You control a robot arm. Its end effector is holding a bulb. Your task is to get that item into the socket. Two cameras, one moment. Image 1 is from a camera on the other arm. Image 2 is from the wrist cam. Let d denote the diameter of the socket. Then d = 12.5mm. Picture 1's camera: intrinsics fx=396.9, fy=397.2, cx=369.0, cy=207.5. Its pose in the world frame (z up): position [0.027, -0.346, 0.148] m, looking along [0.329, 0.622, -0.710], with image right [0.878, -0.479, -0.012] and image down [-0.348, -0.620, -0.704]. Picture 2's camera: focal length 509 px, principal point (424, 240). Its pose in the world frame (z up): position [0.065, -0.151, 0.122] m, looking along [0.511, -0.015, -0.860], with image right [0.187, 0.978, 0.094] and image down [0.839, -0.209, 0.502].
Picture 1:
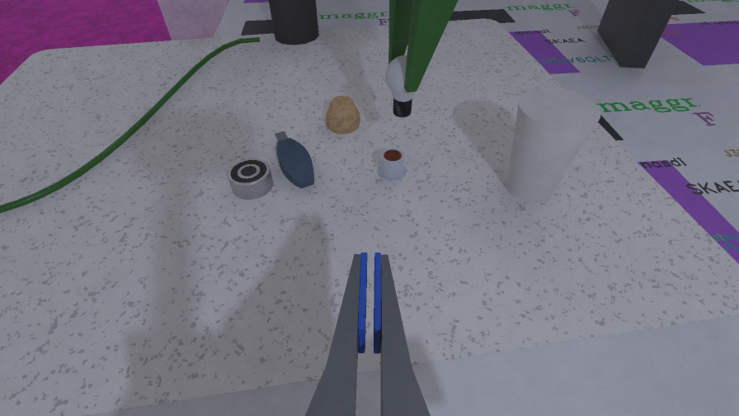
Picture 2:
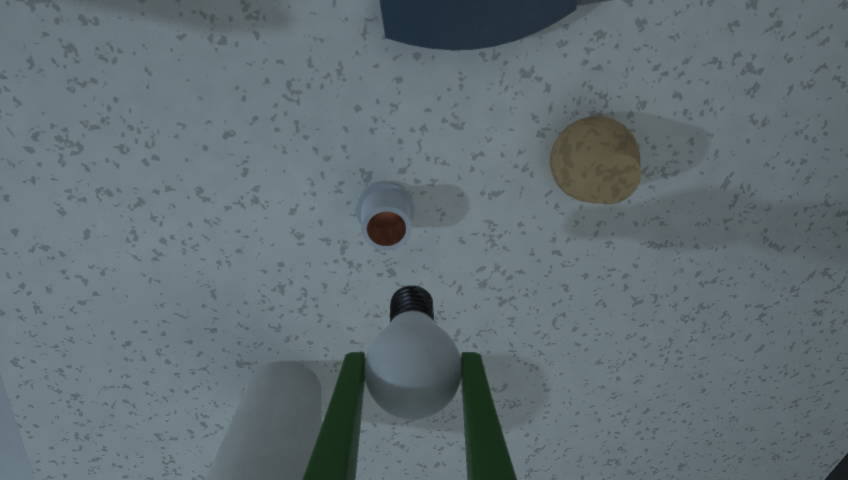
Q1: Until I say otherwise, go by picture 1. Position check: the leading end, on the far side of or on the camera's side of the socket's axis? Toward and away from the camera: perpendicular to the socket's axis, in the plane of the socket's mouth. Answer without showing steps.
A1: far side

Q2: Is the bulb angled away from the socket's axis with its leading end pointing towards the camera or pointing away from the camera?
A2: away

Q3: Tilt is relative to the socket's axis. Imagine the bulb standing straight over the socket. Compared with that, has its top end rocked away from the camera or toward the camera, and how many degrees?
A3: Toward the camera, 3.4 degrees.

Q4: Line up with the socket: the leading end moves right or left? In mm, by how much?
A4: left, 5 mm

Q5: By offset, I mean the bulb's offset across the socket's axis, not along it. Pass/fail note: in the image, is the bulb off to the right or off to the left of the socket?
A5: Off to the right
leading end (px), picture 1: (402, 112)
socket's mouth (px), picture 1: (392, 155)
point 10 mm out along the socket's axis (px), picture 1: (393, 143)
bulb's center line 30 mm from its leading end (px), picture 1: (404, 69)
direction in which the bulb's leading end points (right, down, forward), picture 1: [0.01, 0.66, 0.75]
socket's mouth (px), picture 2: (386, 229)
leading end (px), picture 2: (411, 301)
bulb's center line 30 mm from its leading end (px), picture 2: (413, 381)
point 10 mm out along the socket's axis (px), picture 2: (387, 245)
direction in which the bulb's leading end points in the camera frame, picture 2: [-0.04, -0.49, 0.87]
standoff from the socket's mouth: 28 mm
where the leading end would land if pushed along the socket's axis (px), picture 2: (405, 248)
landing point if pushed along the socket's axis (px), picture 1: (400, 148)

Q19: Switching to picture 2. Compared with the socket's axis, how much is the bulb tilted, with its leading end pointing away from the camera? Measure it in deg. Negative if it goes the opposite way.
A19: 1.0
